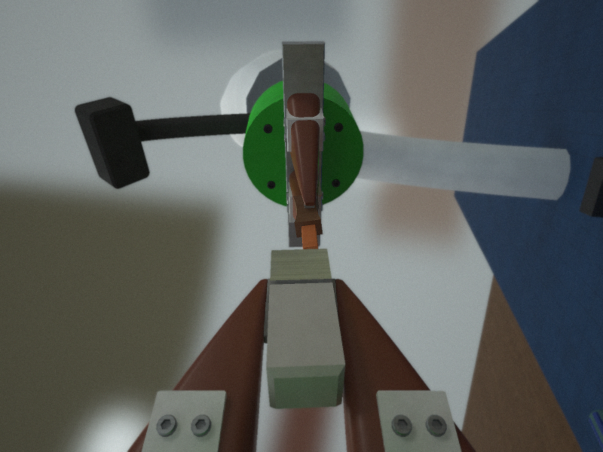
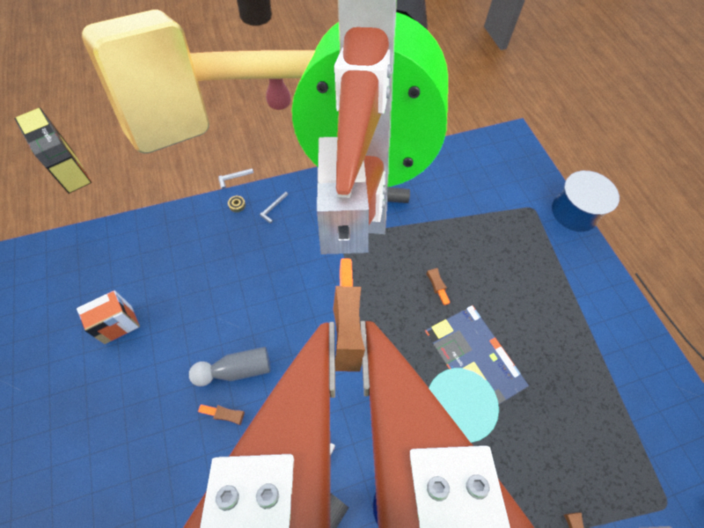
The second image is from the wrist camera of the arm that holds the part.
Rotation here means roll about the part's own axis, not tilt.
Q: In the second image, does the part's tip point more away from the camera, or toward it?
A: Away

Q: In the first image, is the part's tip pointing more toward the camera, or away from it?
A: Toward

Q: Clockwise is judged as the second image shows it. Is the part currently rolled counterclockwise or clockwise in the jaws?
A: Clockwise
